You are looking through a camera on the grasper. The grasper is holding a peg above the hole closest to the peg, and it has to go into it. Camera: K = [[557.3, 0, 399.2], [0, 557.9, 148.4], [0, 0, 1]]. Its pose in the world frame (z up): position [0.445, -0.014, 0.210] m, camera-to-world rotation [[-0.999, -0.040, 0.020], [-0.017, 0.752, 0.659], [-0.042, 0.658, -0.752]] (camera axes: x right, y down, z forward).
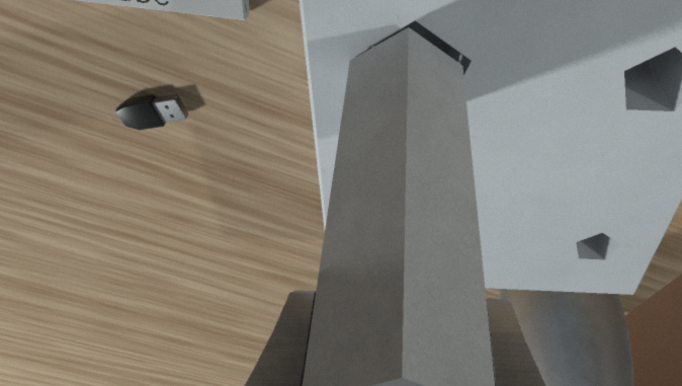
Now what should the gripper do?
Swing the peg's rear end 3 degrees to the near side, pivoting on its leading end. Move the peg 2 mm right. Then guide it straight in.
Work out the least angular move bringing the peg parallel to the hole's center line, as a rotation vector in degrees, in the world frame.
[3, 1, 0]
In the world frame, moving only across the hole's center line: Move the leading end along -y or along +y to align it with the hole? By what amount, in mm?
0 mm
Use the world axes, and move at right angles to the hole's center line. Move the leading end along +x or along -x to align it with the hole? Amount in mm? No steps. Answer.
-x, 2 mm
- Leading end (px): (405, 77)
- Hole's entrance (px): (412, 74)
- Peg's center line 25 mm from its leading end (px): (404, 128)
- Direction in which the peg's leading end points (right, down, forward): [0.02, -0.70, 0.72]
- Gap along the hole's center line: 2 mm
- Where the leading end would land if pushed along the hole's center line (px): (405, 73)
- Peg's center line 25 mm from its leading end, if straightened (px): (402, 124)
